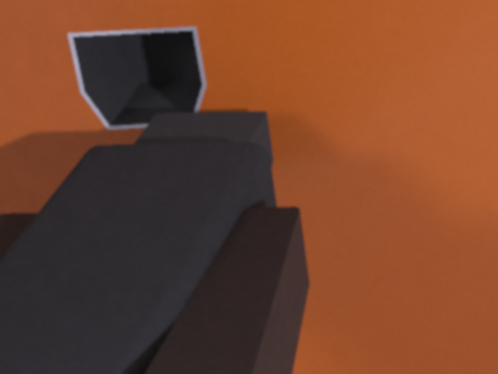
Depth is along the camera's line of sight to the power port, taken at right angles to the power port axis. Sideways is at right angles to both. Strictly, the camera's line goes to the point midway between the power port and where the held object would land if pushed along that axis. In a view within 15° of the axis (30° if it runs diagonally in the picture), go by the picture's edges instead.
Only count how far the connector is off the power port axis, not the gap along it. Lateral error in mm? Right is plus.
11 mm
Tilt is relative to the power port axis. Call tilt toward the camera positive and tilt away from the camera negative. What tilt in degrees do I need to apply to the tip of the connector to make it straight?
-1.9°
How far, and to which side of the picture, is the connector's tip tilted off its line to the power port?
2.6° to the right
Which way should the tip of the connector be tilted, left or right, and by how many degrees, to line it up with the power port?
Left, 2.6 degrees
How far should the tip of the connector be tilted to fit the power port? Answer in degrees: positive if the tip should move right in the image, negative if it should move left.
-2.6°
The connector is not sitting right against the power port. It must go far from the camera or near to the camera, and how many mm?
Near to the camera, by 3 mm.
